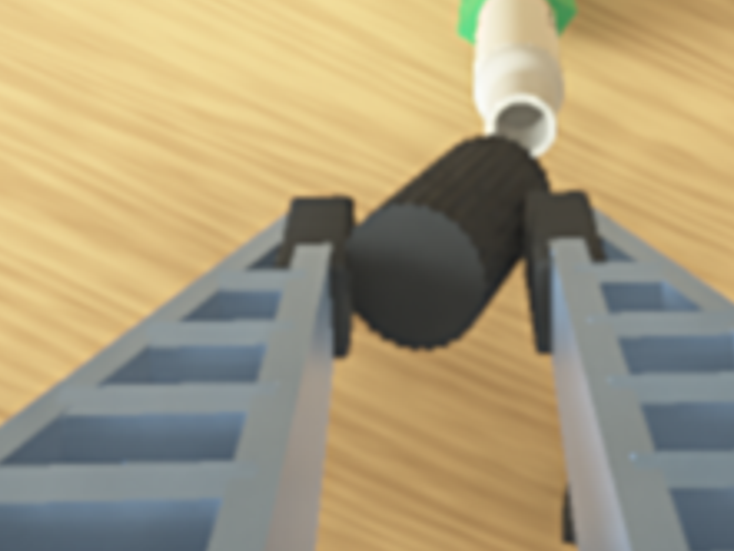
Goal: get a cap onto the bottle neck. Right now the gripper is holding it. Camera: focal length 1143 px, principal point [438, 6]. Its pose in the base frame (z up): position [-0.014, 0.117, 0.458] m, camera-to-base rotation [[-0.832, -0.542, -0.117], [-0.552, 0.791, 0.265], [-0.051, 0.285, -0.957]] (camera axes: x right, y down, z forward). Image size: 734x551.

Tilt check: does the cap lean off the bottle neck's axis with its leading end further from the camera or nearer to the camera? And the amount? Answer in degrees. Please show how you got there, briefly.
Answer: Leading end at [492, 193]
20 mm back along its center line: [441, 247]
If it were straight, that would be at [491, 276]
The difference has a component of 25.6 px nearer to the camera
At about 8.37 px/mm, that's 25.6 / 8.37 = 3.1 mm
Its back end leans asin(3.1 / 20) = 9° that way, so its leading end points further from the camera
Answer: Further, 9°
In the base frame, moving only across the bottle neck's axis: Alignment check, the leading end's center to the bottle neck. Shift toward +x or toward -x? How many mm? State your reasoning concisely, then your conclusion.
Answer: Move to the right ≈ 4.0 mm, along [-0.81, -0.58, 0.00]
Move further from the camera ≈ 2.5 mm, along [-0.58, 0.81, 0.00]
x: 4.0 × -0.81 + 2.5 × -0.58 = -4.7 mm
Answer: -x, 4.7 mm
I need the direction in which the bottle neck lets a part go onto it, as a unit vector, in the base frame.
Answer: [0.00, 0.00, -1.00]
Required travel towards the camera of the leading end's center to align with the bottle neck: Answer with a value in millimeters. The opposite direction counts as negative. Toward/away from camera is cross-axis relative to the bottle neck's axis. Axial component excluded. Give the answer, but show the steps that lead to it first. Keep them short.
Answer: Leading end at [492, 193], bottle neck at [521, 127]
Gap along the axis ≈ 27.0 mm
Pushed straight on, it lands at [493, 112]
Its miss has a component of 16.0 px nearer to the camera
Scale that way ≈ 6.36 px/mm
Offset = 16.0 / 6.36 = 2.5 mm
Answer: -2.5
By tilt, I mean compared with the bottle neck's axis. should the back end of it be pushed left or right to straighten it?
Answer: right
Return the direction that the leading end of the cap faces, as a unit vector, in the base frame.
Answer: [-0.30, -0.03, -0.95]
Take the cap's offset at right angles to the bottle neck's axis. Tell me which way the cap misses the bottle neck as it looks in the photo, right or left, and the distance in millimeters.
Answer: Left, 4.0 millimeters
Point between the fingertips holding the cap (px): [440, 235]
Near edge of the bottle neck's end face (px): [520, 95]
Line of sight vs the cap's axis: 23°
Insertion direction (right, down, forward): [0.05, -0.29, 0.96]
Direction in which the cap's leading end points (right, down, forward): [0.32, -0.13, 0.94]
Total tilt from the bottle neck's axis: 18°
